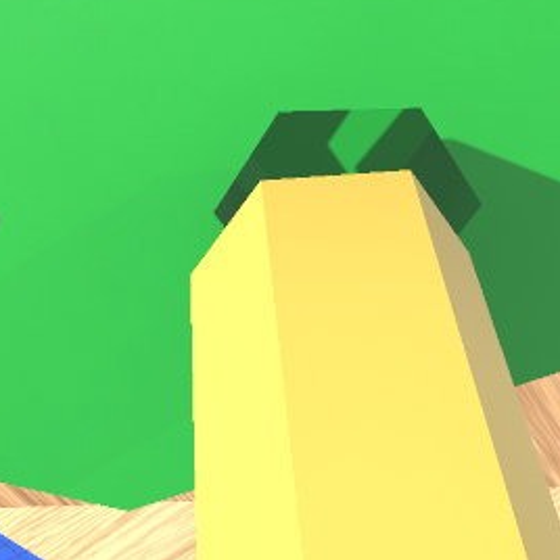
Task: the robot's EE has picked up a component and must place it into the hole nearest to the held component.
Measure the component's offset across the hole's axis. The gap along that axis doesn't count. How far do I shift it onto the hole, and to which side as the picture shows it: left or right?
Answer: 3.4 mm to the right
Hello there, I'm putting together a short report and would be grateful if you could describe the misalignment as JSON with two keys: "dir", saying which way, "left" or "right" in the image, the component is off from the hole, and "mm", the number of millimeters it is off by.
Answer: {"dir": "left", "mm": 3.4}
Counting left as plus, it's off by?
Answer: 3.4 mm
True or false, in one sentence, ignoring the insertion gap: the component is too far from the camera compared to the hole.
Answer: True, it is too far from the camera.
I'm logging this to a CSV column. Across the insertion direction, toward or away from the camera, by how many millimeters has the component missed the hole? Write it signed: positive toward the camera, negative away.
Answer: -1.8
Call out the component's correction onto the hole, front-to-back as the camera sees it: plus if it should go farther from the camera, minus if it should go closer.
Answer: -1.8 mm
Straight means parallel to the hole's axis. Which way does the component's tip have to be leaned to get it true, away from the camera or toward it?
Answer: Away
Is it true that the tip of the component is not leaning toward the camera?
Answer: No
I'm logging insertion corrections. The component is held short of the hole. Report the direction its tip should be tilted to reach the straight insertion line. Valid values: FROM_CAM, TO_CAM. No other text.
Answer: FROM_CAM
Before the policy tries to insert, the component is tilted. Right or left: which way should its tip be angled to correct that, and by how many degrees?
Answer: Right, 3 degrees
